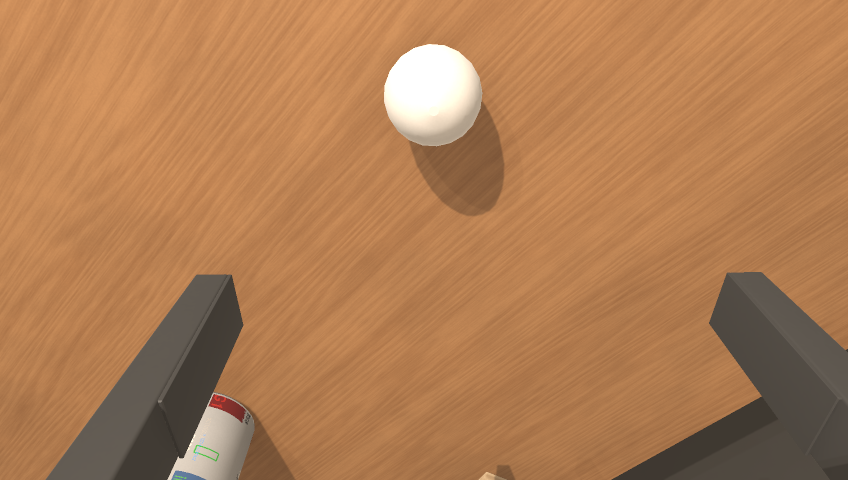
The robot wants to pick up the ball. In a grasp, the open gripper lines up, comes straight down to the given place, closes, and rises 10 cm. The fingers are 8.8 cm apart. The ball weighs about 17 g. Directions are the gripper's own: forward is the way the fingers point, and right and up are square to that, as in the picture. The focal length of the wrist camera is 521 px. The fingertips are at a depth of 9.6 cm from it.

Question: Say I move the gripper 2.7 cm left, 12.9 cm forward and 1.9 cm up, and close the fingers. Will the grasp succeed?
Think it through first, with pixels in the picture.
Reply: Open fingertips: (261, 50) and (494, 50)
Their height above the table: 1.7 cm
Way in: clear.
The fingers overlap it by 1.7 cm from their tips.
They only catch its edge, so the first finger pushes it aside.
Answer: No.
